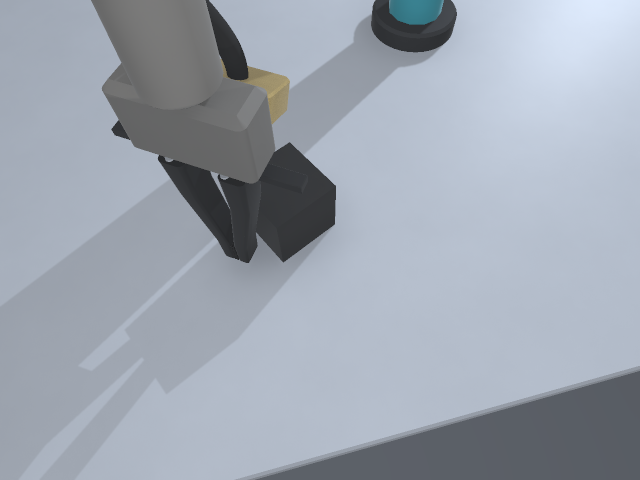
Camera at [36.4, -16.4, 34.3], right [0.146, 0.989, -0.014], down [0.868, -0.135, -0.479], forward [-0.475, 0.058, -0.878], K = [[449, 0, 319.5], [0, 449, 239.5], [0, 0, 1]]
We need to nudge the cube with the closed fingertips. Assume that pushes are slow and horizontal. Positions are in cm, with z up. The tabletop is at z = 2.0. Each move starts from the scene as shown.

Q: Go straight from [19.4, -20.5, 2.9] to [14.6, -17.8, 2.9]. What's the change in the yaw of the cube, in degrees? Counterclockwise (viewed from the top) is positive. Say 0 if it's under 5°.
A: -30

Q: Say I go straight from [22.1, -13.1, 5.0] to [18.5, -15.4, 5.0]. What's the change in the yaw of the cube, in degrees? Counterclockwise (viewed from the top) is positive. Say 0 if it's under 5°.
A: 0

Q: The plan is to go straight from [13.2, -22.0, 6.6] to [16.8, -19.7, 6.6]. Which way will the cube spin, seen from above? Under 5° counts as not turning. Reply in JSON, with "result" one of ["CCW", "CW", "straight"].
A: {"result": "CCW"}

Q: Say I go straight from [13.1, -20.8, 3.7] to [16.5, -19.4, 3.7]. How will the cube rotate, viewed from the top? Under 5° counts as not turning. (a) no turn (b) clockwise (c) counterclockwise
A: c

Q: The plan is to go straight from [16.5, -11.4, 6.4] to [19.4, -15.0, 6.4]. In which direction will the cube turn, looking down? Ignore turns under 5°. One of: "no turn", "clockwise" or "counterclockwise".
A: clockwise

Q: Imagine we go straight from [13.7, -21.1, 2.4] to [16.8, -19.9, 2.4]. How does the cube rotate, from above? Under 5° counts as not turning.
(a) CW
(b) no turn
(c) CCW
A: c

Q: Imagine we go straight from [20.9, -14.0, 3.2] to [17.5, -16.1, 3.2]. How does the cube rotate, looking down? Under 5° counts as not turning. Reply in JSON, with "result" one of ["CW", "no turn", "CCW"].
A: {"result": "no turn"}

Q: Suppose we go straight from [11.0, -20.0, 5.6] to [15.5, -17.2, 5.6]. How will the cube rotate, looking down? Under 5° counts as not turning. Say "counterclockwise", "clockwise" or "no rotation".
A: no rotation

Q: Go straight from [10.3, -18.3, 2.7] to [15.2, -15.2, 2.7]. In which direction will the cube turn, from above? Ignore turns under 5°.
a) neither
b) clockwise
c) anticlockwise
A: b

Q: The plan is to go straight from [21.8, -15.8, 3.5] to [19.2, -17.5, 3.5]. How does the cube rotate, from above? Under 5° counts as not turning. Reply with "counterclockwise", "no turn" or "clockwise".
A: clockwise

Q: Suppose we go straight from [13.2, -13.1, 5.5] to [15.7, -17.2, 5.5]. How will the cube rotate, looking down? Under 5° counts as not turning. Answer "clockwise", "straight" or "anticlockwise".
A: anticlockwise
